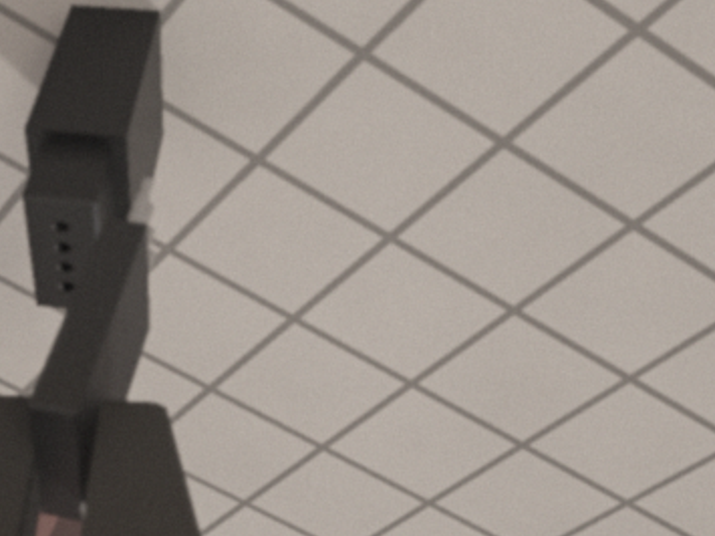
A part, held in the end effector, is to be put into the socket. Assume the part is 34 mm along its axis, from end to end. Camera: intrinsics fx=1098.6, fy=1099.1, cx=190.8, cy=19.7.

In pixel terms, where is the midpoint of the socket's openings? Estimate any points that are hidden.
[64, 258]
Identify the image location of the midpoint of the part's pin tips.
[149, 218]
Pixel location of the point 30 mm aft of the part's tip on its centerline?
[70, 431]
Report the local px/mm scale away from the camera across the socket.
5.5
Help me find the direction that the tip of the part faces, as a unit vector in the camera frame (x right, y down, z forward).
[0.21, -0.50, 0.84]
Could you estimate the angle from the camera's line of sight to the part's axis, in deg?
43.0°
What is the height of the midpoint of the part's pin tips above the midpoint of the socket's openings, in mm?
2.3 mm
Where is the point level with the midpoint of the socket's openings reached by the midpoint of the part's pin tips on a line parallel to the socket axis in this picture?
[152, 203]
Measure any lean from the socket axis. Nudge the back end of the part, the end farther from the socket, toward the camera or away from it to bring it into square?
Away from it
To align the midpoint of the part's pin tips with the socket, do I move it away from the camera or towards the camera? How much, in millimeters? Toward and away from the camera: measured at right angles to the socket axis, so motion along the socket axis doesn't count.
Away, 12.8 mm
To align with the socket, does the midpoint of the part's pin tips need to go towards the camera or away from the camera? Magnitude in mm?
Away, 12.8 mm
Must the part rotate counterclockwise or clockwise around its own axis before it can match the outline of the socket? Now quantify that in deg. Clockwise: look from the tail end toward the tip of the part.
Clockwise, 0.4°
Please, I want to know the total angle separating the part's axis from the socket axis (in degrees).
6.5°
